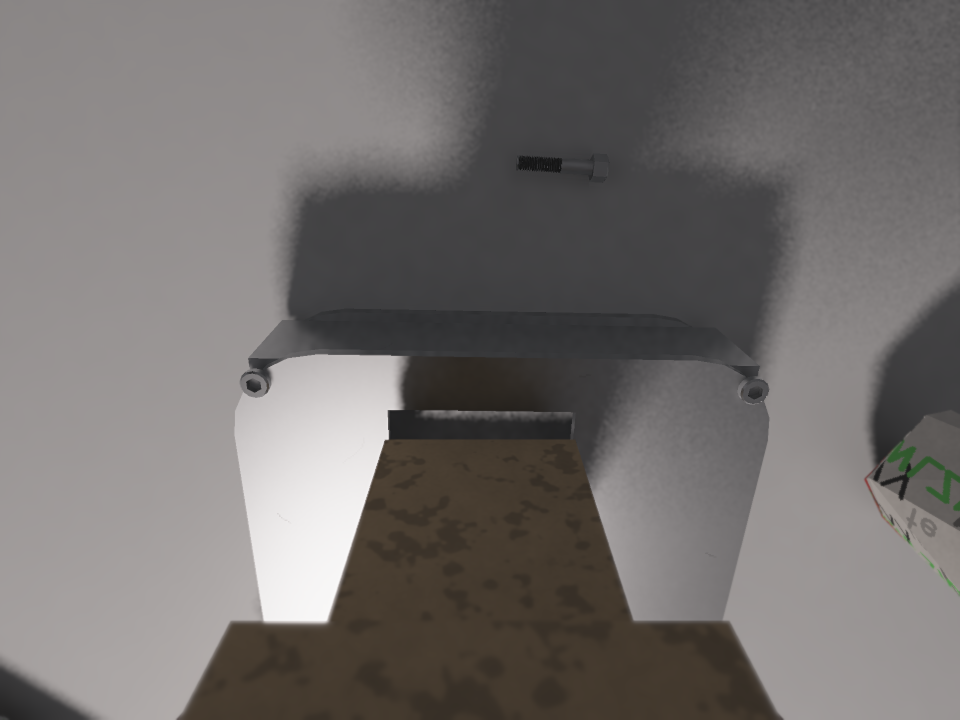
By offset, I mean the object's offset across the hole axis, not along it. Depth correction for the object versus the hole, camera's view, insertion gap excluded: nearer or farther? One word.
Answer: nearer
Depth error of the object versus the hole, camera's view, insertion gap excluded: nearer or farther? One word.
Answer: farther
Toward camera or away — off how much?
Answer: 1 mm away from the camera.
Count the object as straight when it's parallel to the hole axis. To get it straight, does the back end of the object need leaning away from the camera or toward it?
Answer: Away from the camera
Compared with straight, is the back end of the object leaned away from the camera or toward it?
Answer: Toward the camera
